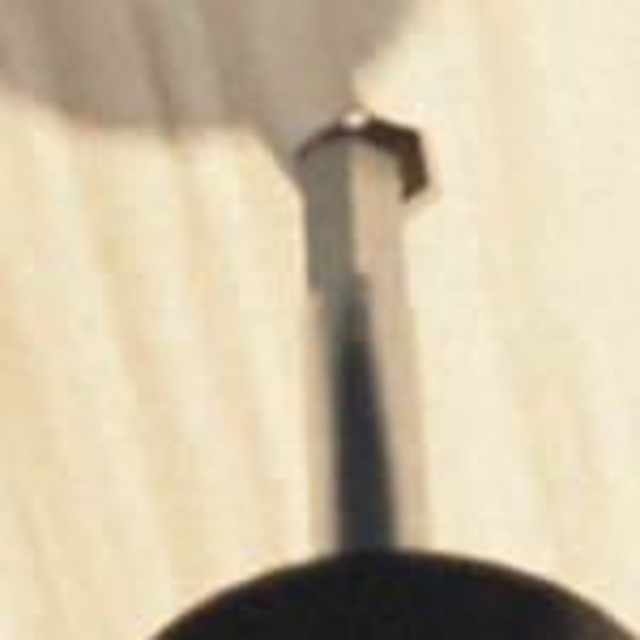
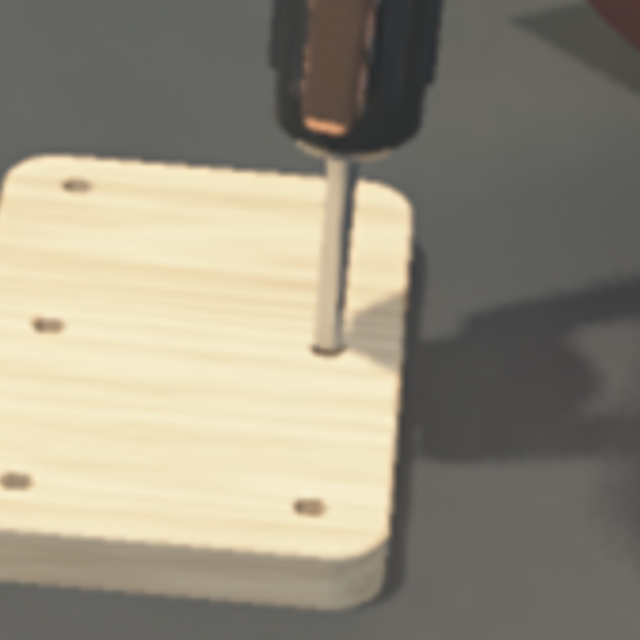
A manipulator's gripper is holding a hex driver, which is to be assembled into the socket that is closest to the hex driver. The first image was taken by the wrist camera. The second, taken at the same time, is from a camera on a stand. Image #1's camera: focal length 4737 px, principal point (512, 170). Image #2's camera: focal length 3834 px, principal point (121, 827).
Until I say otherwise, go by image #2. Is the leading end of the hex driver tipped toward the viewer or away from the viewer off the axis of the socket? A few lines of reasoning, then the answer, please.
If it were straight, the hex driver would be seen about 57° from end-on
It's seen about 55° from end-on
Its tail end leans 57 - 55 = 2° toward the viewer, so its leading end points away from the viewer
Answer: Away
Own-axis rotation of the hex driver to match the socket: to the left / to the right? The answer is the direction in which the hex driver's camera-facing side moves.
Right
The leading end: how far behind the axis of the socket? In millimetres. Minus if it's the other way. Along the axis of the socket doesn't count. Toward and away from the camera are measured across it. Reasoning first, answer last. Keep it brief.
Image #2: leading end at (327, 343), socket at (326, 347)
Image #1: leading end at (349, 179), socket at (368, 172)
Let g be the gap along the axis, d the offset away from image #2's camera, and s the offset to the right in image #2
s ≈ 0.0 mm
In image #2 it looks 0.6 mm out along the axis: 0.84 g + 0.54 d = 0.6
In image #1 it looks -0.8 mm across the axis (right is positive): -0.98 d - 0.19 s = -0.8
Solving: g = 0.2 mm, d = 0.8 mm
Answer: 0.8
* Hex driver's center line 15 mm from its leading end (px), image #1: (362, 399)
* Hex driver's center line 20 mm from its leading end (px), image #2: (338, 225)
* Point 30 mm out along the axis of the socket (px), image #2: (342, 163)
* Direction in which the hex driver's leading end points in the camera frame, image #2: [-0.04, 0.74, 0.67]
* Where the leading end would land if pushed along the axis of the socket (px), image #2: (327, 344)
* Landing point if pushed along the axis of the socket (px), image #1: (349, 176)
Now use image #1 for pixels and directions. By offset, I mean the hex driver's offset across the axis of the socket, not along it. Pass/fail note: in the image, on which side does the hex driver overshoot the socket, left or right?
Left
